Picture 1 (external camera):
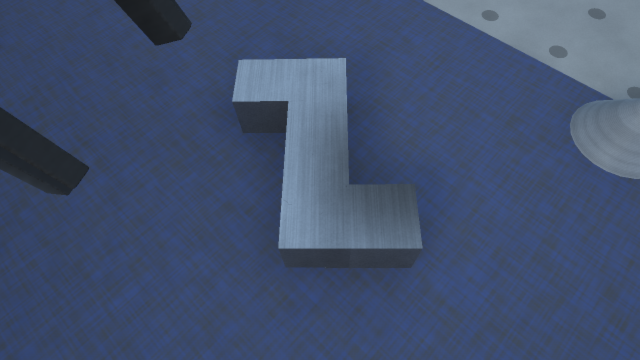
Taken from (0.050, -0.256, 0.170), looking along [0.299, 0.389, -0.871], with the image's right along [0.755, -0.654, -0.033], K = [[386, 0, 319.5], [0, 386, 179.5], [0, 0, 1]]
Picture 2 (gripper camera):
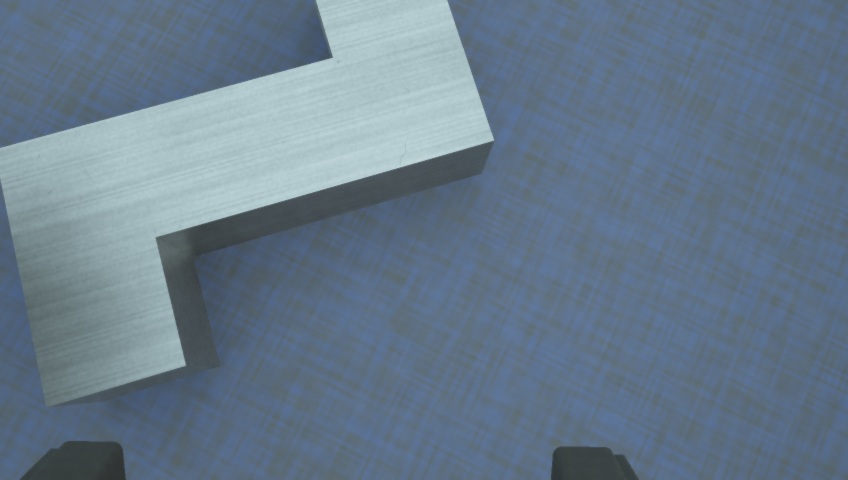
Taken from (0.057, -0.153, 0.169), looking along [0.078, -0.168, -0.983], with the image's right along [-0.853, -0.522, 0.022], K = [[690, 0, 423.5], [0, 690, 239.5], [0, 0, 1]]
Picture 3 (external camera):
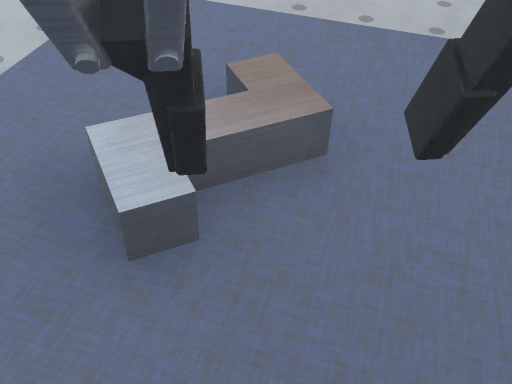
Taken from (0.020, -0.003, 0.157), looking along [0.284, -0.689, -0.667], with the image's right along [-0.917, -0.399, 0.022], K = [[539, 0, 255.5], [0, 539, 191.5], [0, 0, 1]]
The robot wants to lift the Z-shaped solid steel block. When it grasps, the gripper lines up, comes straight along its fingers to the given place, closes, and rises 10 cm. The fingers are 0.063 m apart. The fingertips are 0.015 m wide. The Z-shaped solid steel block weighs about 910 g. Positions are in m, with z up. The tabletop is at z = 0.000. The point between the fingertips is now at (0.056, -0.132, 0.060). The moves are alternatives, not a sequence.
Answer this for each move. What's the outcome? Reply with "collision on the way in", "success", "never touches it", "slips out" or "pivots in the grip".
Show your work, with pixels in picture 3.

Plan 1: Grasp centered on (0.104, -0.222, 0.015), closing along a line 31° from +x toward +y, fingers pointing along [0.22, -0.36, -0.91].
Open fingertips: (208, 95) and (333, 89)
Their height above the table: 0.015 m
Way in: clear.
The fingers overlap it by 0.016 m from their tips.
Width at the pads: 0.035 m
Once gripped, the pads press on it about 15° from head-on.
Weight: about 910 g
Center of mass: (214, 141)
That's more twist than the pads can resist.
Answer: pivots in the grip

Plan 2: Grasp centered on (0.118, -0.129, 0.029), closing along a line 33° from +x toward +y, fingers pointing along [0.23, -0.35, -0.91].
Open fingertips: (55, 179) and (227, 163)
Their height above the table: 0.029 m
Way in: clear.
The fingers overlap it by 0.001 m from their tips.
They meet a corner or a slope.
That's too steep for friction to hold.
Answer: slips out
